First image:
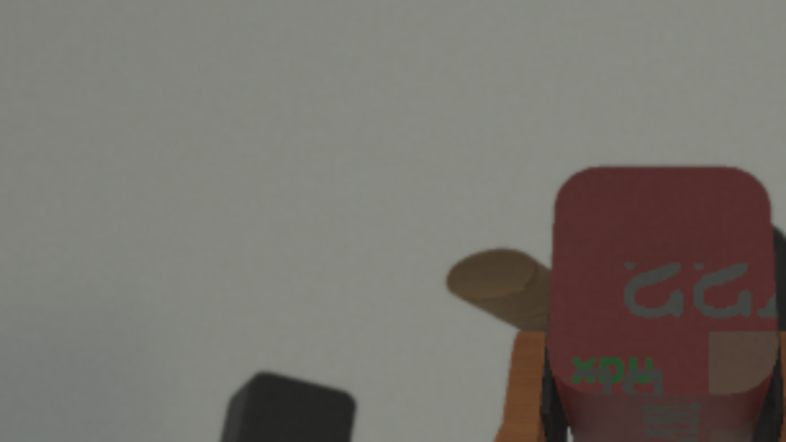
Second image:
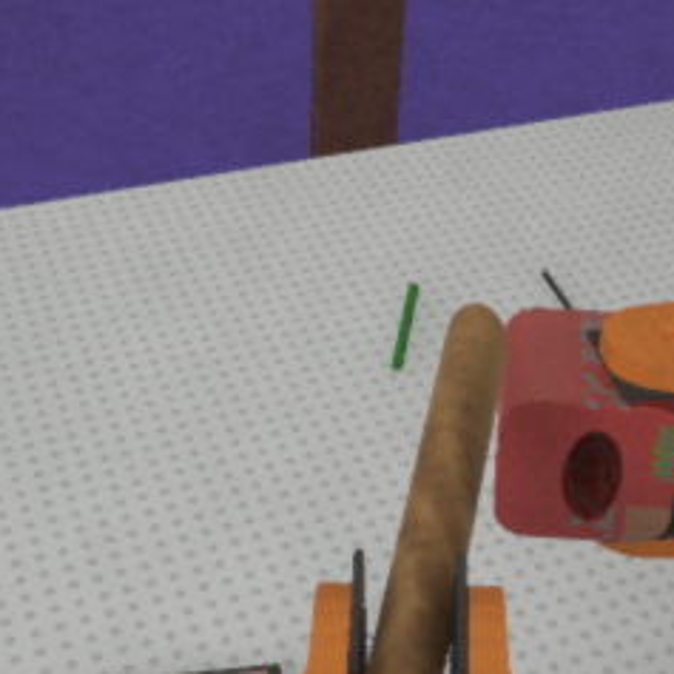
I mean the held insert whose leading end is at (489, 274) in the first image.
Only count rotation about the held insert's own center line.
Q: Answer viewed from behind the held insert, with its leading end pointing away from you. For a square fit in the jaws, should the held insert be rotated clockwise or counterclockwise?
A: Clockwise
